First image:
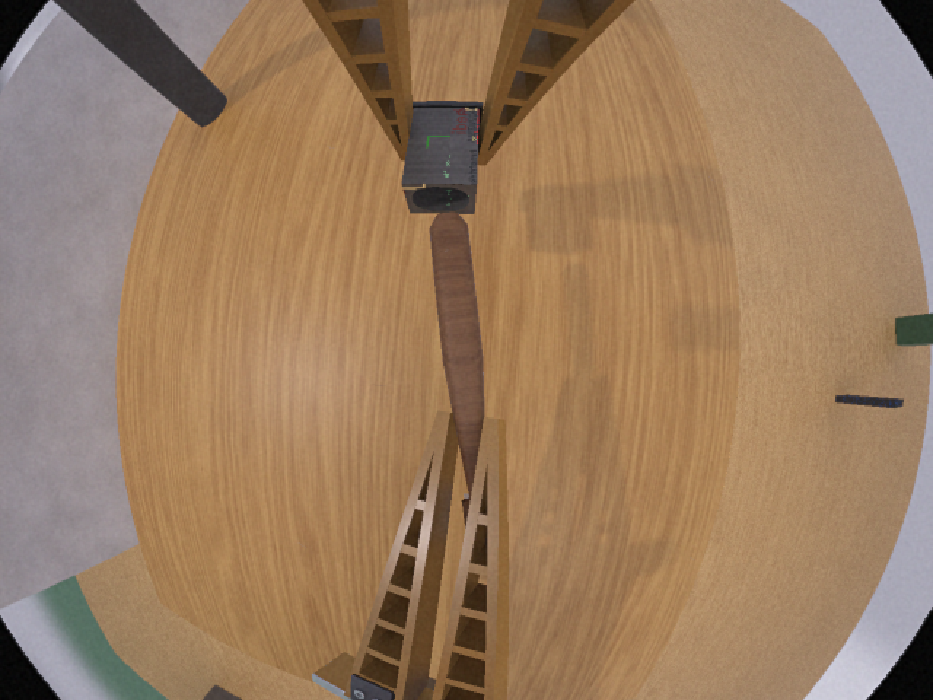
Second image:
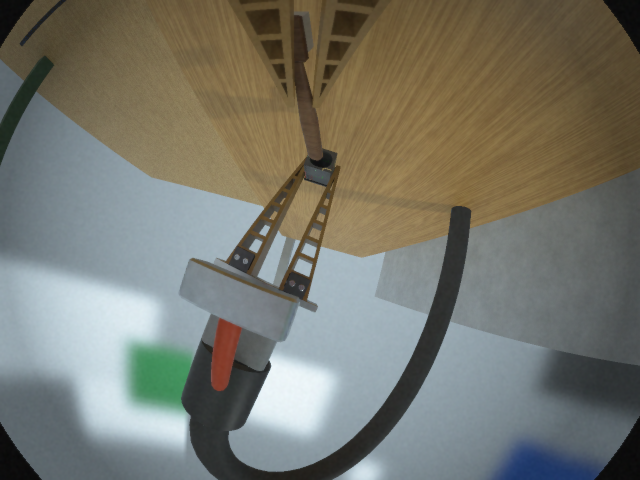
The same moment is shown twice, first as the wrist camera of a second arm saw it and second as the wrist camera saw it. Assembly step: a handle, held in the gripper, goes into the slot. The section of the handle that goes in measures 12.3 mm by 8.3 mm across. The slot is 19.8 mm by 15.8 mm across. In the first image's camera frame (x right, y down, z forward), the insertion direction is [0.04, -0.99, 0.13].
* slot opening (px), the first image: [440, 199]
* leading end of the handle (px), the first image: [447, 215]
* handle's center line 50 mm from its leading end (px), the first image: [464, 373]
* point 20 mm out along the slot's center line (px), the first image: [436, 252]
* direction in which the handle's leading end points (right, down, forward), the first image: [-0.11, -0.99, 0.00]
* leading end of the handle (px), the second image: [316, 157]
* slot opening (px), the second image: [320, 158]
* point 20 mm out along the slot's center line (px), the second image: [321, 148]
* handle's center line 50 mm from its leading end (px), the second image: [308, 114]
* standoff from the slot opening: 9 mm
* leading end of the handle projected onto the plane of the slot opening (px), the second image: [316, 161]
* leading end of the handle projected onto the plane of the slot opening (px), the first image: [448, 193]

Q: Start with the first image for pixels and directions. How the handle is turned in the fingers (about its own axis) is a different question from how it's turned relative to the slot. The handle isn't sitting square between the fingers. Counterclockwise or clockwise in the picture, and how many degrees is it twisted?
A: Clockwise, 23.1°

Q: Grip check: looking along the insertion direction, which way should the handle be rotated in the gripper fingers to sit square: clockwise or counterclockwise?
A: Counterclockwise

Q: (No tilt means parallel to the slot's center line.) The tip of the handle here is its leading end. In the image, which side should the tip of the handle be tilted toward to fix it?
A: Right

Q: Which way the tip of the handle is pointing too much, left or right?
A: It points too much to the left.

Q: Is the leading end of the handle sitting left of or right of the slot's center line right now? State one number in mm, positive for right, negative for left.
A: 3

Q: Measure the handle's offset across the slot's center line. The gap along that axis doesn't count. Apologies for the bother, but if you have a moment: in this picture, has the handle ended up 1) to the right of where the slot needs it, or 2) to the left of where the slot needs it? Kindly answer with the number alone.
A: 1

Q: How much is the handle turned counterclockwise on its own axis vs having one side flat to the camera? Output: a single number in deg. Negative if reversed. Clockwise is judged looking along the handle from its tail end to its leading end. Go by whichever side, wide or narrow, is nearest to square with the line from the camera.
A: -3.0

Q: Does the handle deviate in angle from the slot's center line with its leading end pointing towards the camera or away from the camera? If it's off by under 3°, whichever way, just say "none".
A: towards

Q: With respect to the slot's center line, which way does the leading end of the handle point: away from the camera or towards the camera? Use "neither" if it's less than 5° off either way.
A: towards

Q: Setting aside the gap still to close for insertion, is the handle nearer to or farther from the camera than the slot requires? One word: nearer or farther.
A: nearer

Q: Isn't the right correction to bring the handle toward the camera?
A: No

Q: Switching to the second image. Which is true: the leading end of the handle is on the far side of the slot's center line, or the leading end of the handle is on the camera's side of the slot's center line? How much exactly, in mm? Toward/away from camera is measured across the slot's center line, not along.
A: camera's side, 3 mm
